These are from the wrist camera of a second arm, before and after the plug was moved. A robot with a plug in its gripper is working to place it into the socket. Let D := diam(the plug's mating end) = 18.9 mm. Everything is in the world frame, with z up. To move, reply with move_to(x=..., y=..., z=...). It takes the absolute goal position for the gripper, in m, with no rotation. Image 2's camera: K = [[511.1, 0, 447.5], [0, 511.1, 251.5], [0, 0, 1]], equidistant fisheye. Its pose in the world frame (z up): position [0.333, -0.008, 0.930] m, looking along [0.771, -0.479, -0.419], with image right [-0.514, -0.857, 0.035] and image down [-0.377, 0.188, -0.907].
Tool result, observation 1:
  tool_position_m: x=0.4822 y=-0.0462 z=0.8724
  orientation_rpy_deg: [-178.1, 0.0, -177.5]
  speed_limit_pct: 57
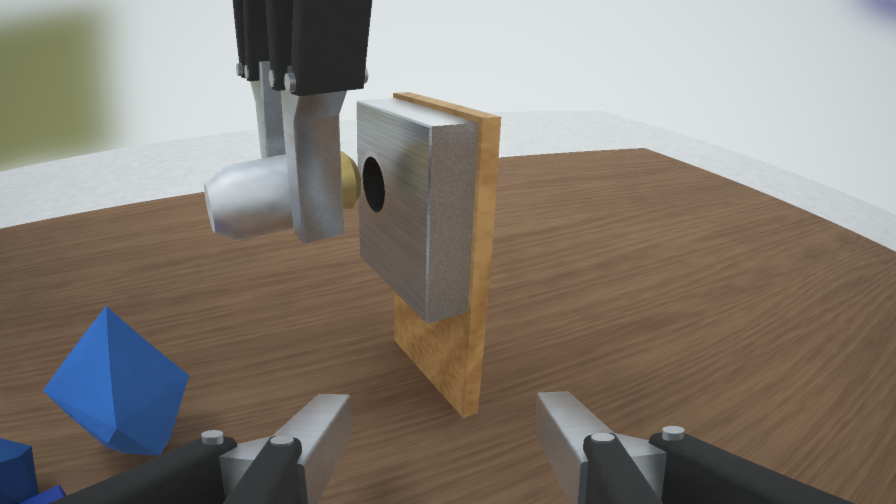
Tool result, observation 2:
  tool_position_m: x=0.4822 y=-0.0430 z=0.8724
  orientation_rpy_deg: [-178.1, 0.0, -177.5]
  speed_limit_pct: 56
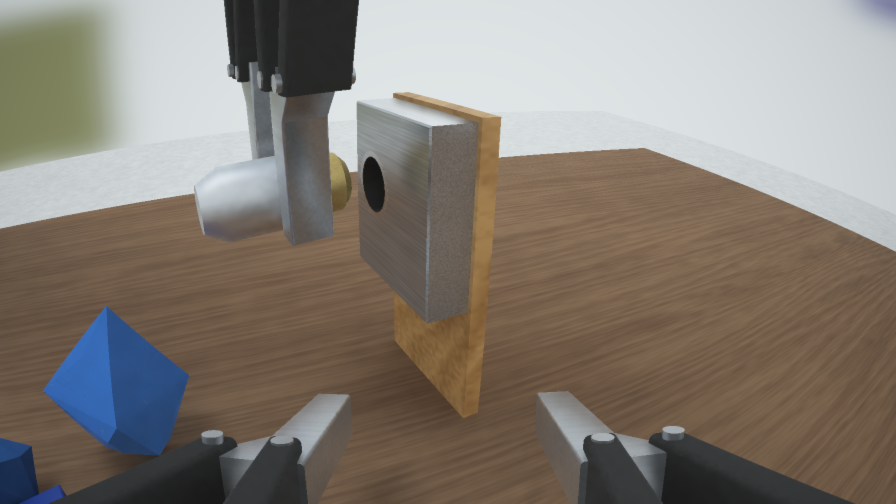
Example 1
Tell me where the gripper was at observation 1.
x=0.4822 y=-0.0462 z=0.8724
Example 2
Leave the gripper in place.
move_to(x=0.4822, y=-0.0430, z=0.8724)
